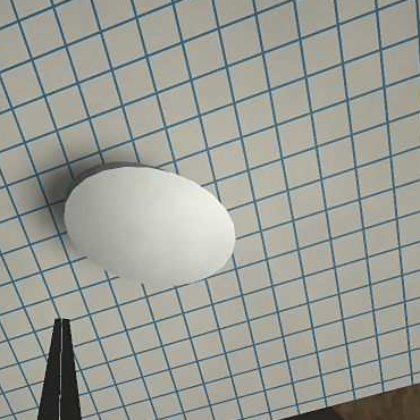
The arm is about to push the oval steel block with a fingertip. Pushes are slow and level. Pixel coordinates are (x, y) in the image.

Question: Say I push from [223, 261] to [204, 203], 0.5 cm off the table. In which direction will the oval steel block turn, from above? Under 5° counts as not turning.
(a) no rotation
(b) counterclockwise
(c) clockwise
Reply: b
